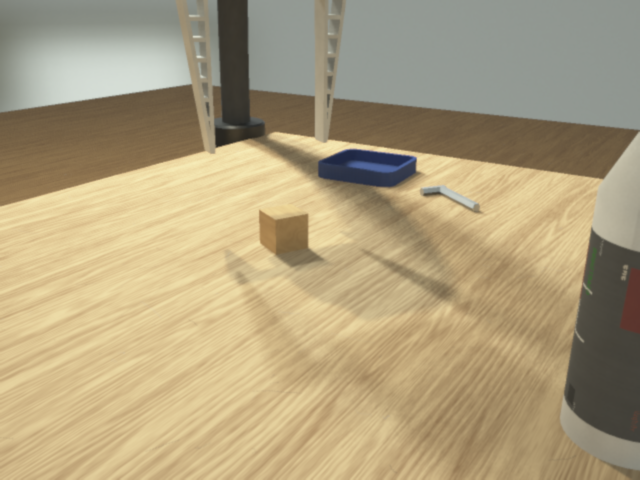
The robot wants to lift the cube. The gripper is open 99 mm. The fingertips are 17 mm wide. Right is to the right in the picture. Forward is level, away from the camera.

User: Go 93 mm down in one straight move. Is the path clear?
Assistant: No.
